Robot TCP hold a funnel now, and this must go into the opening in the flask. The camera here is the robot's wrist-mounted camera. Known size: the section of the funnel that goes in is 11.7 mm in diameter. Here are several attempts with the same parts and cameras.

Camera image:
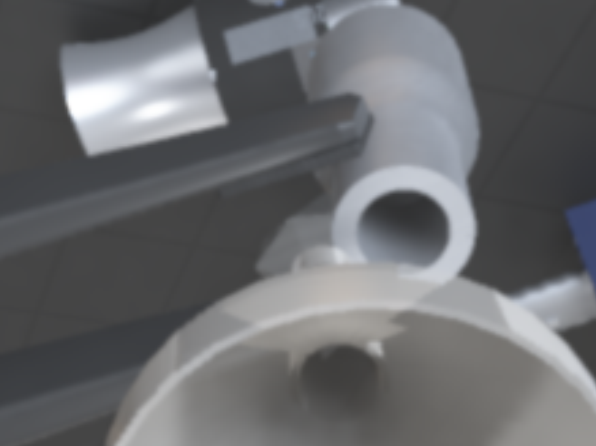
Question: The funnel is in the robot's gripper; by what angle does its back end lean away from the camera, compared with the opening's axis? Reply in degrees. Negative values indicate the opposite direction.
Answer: -5
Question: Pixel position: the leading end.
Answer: x=322, y=277
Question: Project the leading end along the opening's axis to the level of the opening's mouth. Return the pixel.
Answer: x=322, y=258

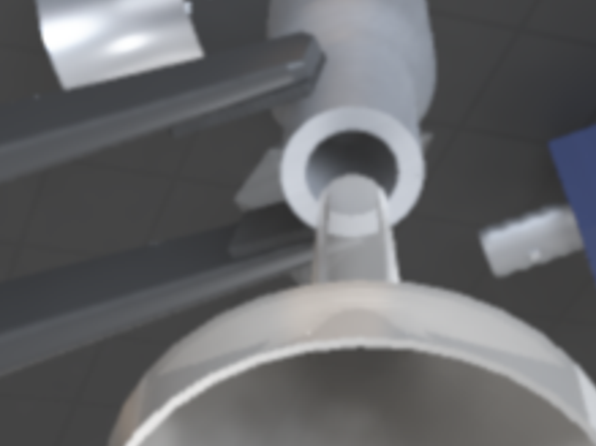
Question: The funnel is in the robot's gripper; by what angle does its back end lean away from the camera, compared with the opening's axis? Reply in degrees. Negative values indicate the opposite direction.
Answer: 1
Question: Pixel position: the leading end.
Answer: x=352, y=206
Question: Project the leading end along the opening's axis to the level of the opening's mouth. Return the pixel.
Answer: x=351, y=175

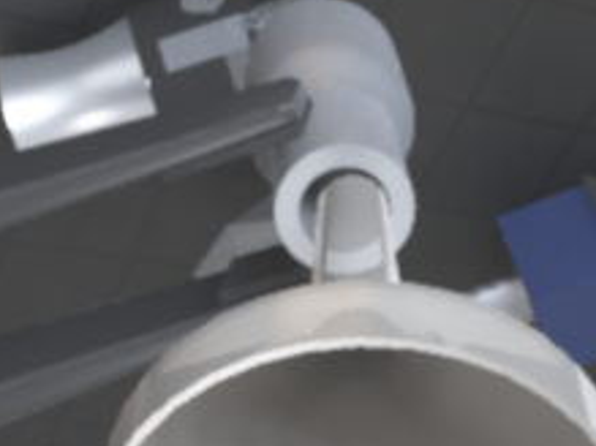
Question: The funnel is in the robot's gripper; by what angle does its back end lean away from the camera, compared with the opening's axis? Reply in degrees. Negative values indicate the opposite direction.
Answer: 4
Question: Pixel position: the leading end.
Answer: x=352, y=206
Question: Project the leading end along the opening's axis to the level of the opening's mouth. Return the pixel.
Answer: x=347, y=178

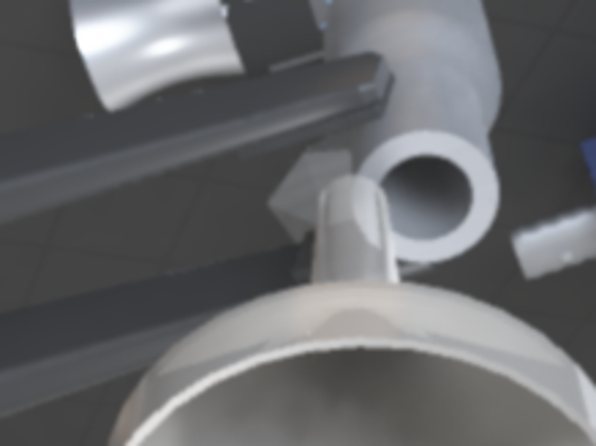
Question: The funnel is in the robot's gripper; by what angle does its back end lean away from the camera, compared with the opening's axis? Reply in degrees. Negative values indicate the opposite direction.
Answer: 0
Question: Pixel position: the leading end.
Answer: x=352, y=206
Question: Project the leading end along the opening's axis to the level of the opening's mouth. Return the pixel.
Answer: x=352, y=191

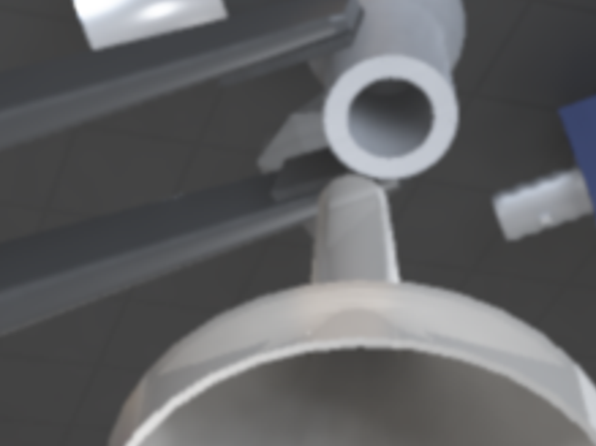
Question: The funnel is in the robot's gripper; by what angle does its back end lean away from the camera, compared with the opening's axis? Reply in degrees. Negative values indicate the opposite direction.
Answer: 0
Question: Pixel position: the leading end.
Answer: x=352, y=206
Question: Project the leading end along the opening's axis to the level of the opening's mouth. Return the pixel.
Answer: x=350, y=121

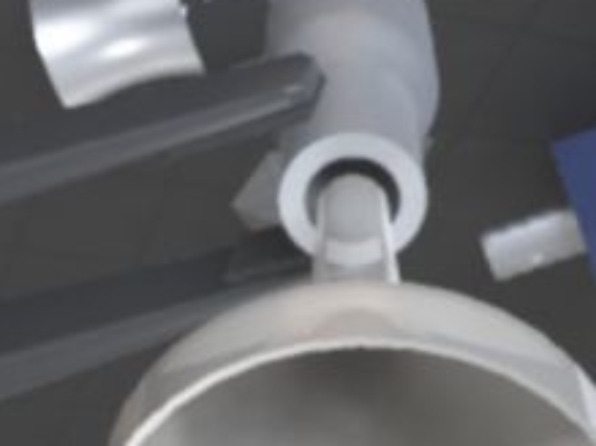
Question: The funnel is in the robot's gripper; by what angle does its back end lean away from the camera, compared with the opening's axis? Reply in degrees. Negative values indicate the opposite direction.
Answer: 0
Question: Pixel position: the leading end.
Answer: x=352, y=206
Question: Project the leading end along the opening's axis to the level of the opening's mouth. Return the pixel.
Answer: x=352, y=200
